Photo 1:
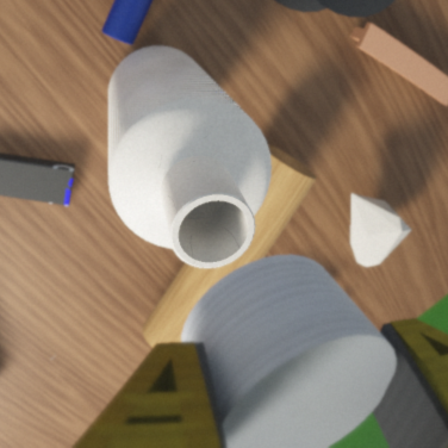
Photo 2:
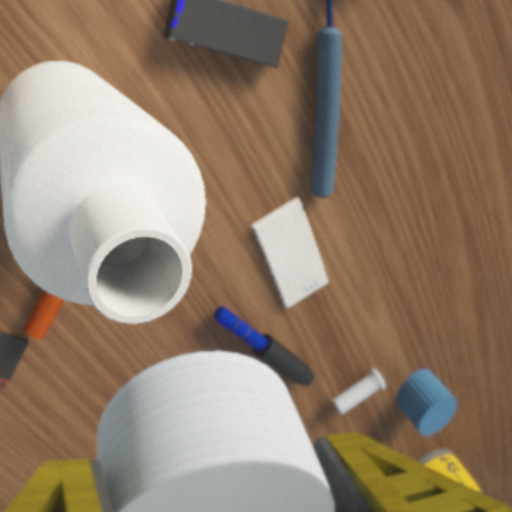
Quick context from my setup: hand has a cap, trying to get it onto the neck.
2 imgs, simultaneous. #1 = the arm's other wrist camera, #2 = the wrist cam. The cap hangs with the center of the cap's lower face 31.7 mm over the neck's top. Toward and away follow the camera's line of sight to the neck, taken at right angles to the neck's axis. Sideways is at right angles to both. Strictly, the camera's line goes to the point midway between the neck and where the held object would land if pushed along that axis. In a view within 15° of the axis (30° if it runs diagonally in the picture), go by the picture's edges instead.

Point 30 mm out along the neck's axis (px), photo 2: (199, 399)
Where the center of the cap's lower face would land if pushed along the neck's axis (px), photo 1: (216, 216)
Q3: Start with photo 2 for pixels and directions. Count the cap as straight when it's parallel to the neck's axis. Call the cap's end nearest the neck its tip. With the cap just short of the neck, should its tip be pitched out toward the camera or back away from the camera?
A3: Out toward the camera
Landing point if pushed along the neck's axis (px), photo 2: (136, 297)
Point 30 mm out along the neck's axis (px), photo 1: (252, 334)
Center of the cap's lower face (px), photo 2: (195, 432)
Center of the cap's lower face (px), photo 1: (260, 323)
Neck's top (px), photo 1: (213, 232)
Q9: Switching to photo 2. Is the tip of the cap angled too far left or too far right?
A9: Too far right
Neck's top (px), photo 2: (140, 277)
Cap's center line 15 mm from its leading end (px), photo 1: (307, 401)
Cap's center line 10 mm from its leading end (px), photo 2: (209, 495)
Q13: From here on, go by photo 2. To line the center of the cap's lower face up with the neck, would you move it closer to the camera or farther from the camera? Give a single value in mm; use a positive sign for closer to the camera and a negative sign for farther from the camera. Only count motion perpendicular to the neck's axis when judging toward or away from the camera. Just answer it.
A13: +3.0
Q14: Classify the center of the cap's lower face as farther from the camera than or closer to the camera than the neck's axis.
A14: Farther
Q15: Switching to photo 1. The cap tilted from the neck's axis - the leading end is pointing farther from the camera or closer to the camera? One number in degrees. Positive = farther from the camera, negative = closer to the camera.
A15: -4
